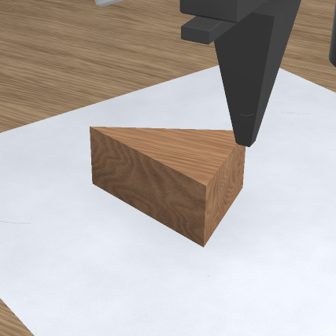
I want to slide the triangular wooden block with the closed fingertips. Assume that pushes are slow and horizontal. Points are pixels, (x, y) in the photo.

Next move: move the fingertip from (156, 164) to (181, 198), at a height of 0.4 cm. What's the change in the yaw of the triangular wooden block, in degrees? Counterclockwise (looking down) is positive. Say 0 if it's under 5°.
0
